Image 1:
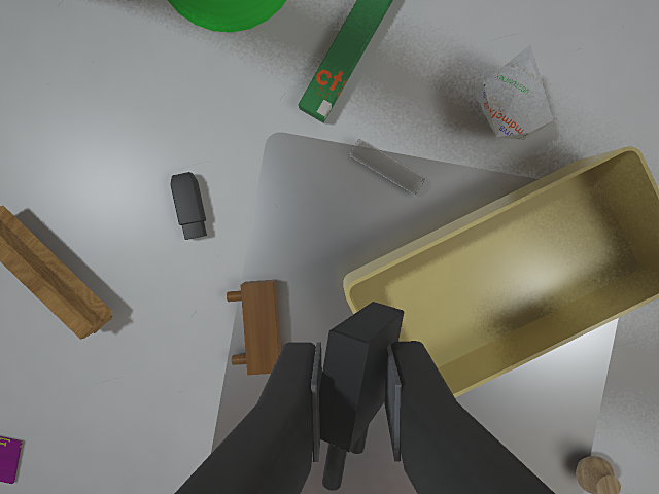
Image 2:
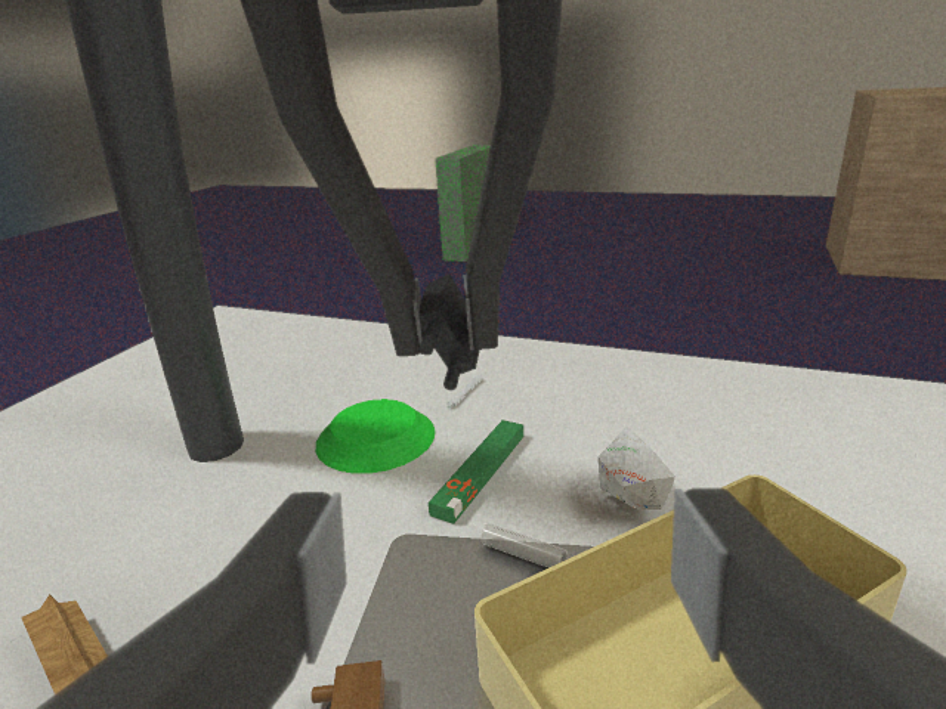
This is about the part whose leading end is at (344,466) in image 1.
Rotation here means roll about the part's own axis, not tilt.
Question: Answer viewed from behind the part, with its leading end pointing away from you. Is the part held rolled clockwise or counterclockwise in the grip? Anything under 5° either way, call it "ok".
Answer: clockwise

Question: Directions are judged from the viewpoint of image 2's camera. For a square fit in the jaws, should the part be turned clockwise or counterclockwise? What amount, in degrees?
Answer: 24.2° clockwise

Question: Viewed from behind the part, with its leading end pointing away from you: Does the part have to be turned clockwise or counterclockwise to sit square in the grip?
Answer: counterclockwise

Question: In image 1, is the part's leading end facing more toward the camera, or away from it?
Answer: away
